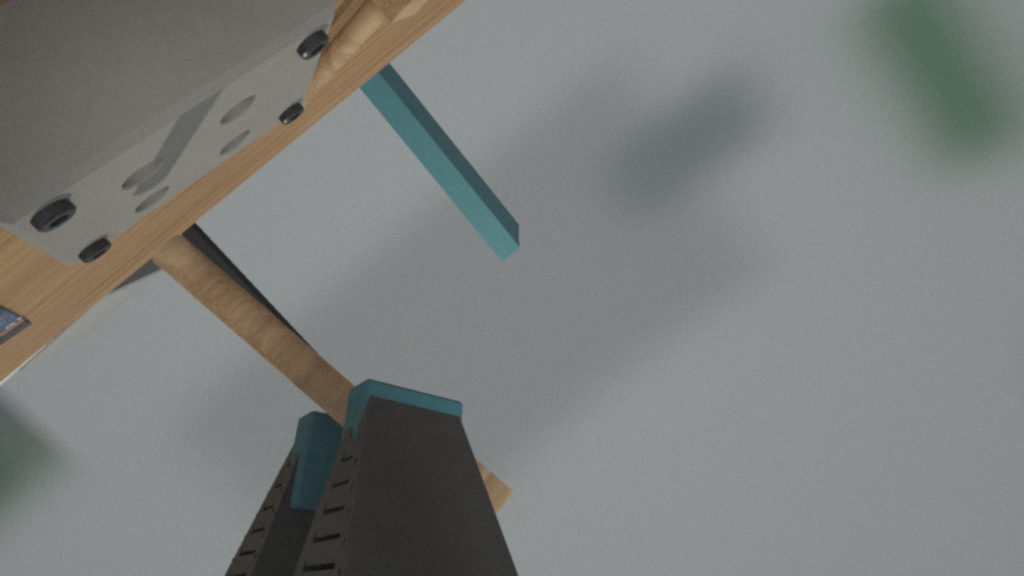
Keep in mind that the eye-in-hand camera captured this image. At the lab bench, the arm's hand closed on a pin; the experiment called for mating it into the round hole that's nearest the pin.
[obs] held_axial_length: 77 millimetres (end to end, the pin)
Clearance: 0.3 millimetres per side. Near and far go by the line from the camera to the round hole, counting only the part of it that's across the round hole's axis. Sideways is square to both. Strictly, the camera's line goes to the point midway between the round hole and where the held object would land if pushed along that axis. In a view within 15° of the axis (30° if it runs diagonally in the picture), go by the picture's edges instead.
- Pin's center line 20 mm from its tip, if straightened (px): [244, 328]

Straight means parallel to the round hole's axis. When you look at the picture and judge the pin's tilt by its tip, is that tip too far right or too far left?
The tip is too far left.

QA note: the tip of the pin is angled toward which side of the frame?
Left
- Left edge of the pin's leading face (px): [153, 262]
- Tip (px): [168, 249]
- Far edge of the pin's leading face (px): [174, 253]
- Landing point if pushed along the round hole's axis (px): [132, 211]
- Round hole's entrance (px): [153, 199]

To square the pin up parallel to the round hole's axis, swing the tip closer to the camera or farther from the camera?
Closer

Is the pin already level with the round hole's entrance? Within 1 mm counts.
No
